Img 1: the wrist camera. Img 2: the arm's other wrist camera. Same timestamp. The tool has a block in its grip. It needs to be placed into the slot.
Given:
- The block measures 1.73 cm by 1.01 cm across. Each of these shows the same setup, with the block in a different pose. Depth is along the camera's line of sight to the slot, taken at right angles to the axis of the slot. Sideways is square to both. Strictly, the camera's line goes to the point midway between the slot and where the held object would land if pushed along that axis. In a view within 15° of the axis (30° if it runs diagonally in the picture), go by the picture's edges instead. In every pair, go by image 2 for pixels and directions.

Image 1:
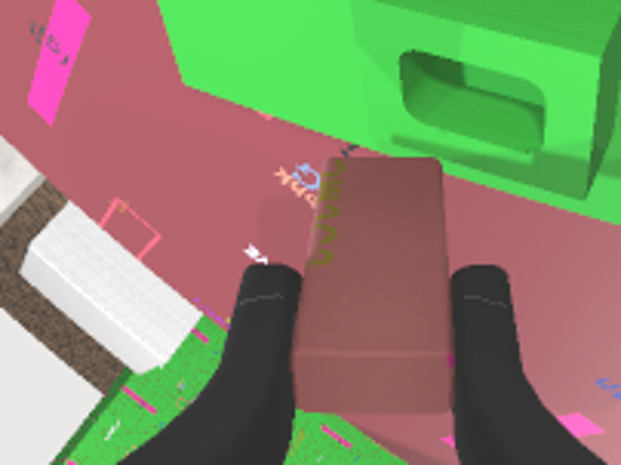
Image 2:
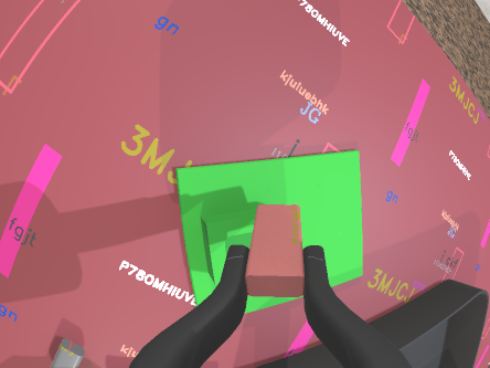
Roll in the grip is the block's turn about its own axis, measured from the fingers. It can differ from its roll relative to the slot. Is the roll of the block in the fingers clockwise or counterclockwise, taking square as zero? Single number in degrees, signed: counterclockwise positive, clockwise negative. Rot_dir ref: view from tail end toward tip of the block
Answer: 0
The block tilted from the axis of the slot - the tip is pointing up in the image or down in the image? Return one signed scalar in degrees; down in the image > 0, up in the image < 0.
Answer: -20
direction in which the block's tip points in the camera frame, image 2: [0.00, -0.32, 0.95]

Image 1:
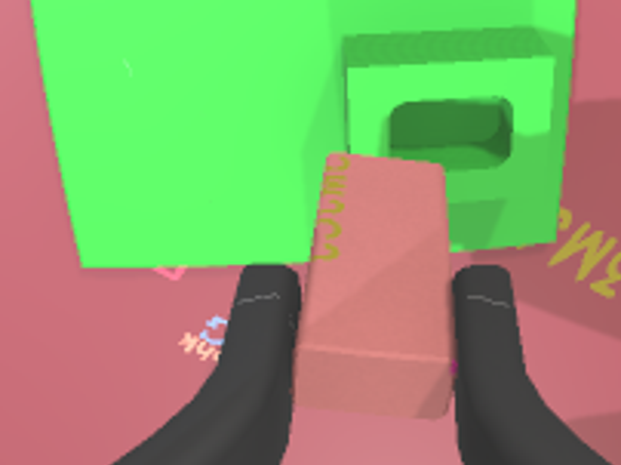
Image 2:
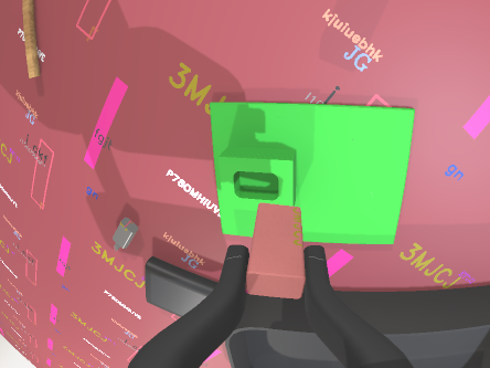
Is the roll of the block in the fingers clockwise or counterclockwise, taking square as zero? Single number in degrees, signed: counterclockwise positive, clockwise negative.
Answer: -7
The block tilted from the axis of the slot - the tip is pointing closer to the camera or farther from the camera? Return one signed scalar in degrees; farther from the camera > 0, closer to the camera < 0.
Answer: +3
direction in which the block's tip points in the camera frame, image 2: [0.00, -0.32, 0.95]

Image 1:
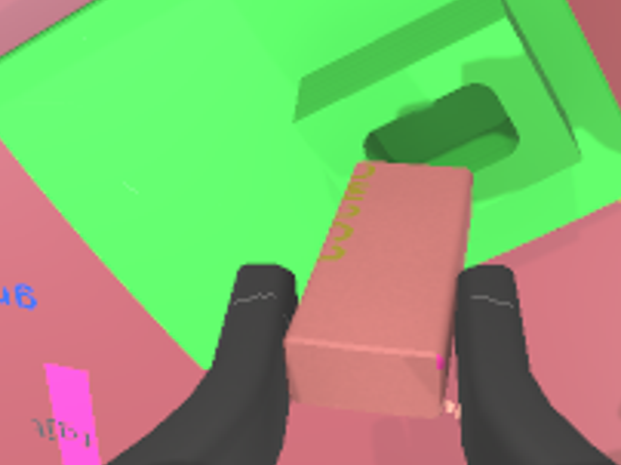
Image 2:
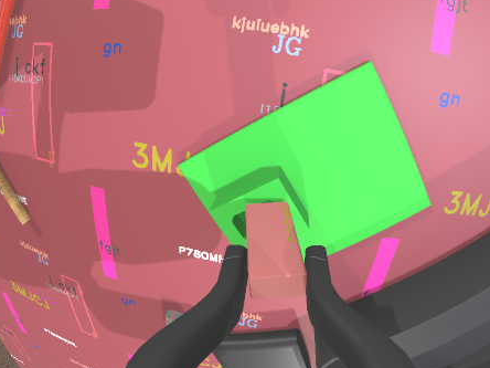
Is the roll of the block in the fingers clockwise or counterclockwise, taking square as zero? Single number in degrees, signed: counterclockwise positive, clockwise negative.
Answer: 0
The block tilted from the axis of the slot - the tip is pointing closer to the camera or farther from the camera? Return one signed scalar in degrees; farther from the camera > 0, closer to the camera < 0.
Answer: -3
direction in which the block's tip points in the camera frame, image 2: [-0.14, -0.35, 0.93]

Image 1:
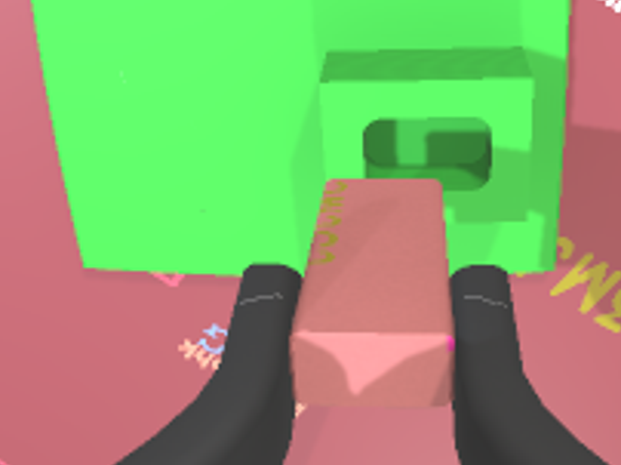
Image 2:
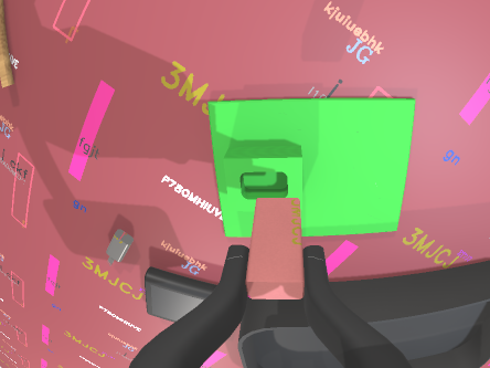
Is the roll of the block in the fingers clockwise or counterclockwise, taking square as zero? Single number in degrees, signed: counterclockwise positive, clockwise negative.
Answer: 0
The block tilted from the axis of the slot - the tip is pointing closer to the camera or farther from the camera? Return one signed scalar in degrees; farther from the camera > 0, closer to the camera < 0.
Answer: -6
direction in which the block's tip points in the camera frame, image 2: [0.00, -0.45, 0.89]

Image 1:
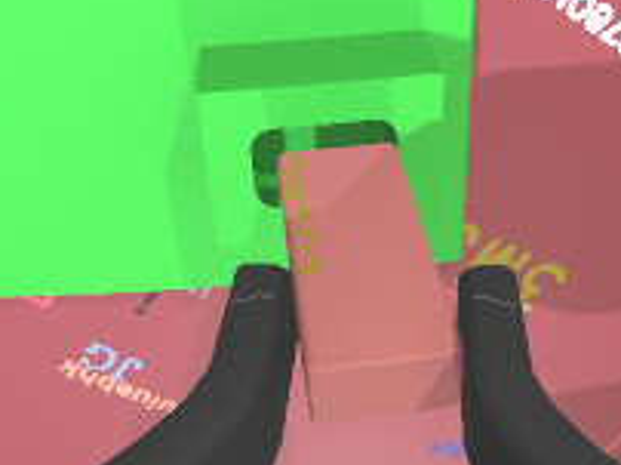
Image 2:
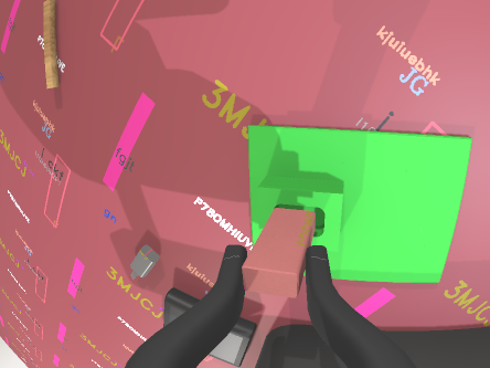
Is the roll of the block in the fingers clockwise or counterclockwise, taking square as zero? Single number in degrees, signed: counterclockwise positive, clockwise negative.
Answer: 0
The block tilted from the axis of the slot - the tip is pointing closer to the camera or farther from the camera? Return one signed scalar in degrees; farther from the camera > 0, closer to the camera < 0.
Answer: 0
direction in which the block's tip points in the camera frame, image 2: [0.20, -0.23, 0.95]
